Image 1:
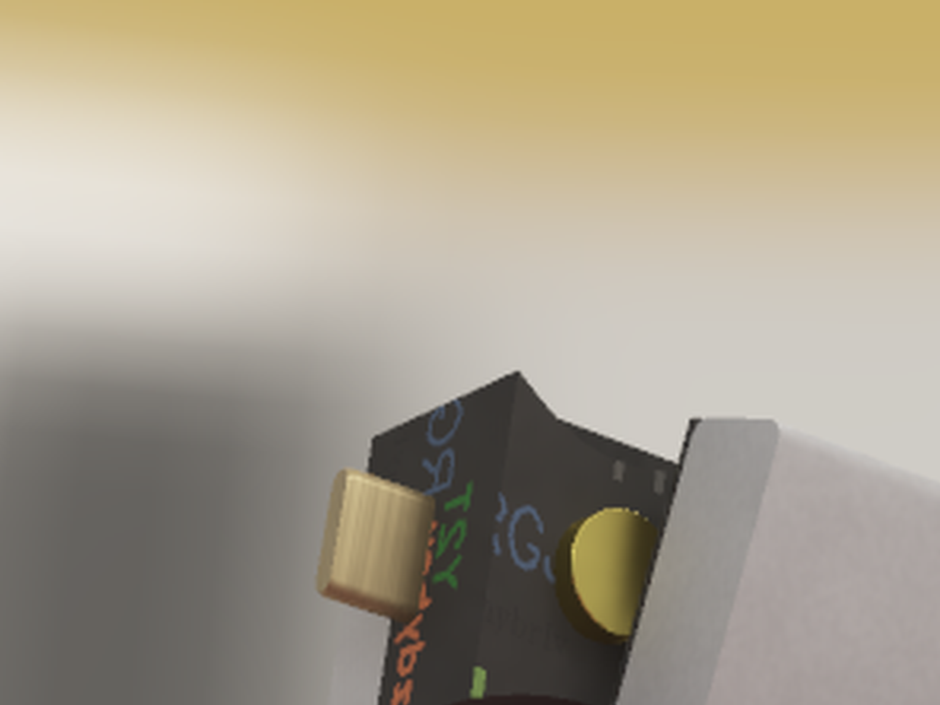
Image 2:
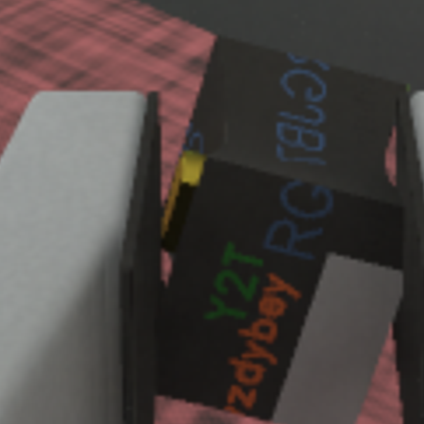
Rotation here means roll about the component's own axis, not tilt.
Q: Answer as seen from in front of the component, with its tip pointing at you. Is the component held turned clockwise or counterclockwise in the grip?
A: Counterclockwise
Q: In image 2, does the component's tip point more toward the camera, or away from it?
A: Away
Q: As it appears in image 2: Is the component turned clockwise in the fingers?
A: Yes
